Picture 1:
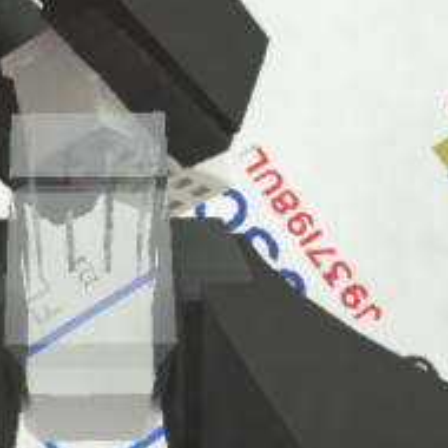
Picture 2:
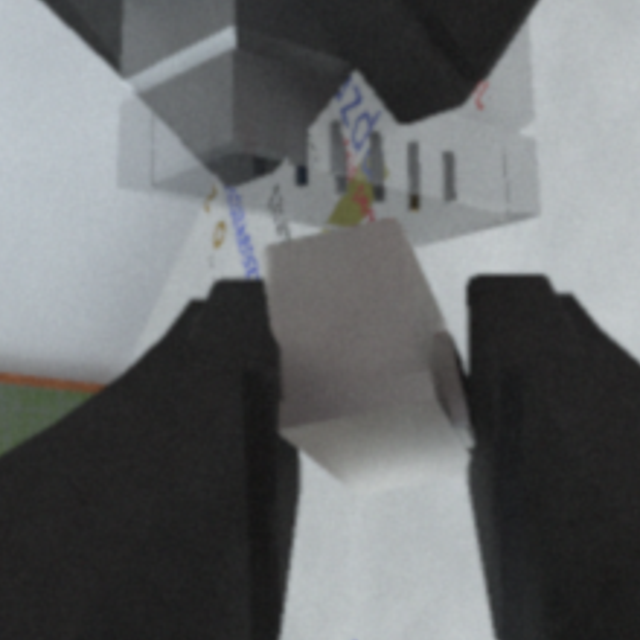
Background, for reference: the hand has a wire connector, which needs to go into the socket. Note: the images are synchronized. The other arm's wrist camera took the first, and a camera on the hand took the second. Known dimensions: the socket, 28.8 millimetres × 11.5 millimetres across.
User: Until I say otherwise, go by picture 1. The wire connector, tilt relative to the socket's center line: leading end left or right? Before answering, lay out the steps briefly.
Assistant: Leading end at [139, 178]
10 mm back along its center line: [120, 106]
If it were straight, that would be at [136, 104]
The difference has a component of 16.6 px left
At about 8.18 px/mm, that's 16.6 / 8.18 = 2.0 mm
Its tail end leans asin(2.0 / 10) = 12° that way, so its leading end points right
Final answer: right

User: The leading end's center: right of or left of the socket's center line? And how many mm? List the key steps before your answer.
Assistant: Leading end at [139, 178], socket at [88, 186]
Gap along the axis ≈ 4.8 mm
Pushed straight in, it lands at [141, 215]
Its miss has a component of 51.6 px right
Scale that way ≈ 8.94 px/mm
Offset = 51.6 / 8.94 = 5.8 mm
Final answer: right, 5.8 mm

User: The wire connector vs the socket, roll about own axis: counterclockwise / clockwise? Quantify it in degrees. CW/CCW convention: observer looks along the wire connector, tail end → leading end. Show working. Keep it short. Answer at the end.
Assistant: Across its leading end, its midline runs from [103, 197] to [177, 157]
Matched to the socket, that would run from [94, 186] to [184, 169]
So it's rolled about 37° clockwise
Final answer: clockwise, 37 deg

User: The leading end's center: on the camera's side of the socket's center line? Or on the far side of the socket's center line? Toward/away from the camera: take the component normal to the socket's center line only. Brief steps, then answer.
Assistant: Picture 1: leading end at [139, 178], socket at [88, 186]
Picture 2: leading end at [362, 286], socket at [339, 202]
Let g be the gap along the axis, d the offset away from picture 1's camera, and s the offset to the right in picture 1
s ≈ 5.8 mm
In picture 1 it looks 0.9 mm out along the axis: 0.9 g - 0.44 d + 0.01 s = 0.9
In picture 2 it looks 1.9 mm across the axis (right is positive): 0.73 d - 0.68 s = 1.9
Solving: g = 4.8 mm, d = 8.0 mm
Final answer: far side

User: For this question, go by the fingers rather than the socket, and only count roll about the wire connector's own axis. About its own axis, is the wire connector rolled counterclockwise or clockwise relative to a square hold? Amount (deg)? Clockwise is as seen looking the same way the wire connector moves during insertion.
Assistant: counterclockwise, 10 deg

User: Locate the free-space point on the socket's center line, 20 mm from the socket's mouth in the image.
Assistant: [87, 34]

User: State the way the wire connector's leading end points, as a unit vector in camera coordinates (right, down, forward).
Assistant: [0.20, 0.85, -0.49]

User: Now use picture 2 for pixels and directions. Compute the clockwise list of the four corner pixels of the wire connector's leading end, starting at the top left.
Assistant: [257, 245], [397, 213], [446, 319], [334, 343]

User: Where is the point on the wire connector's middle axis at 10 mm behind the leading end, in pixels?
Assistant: [382, 401]

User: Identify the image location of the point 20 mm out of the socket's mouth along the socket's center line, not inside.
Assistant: [342, 463]

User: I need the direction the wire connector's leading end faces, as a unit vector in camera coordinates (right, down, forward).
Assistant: [-0.16, -0.89, 0.43]

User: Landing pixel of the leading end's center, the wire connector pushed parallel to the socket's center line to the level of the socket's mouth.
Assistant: [361, 231]
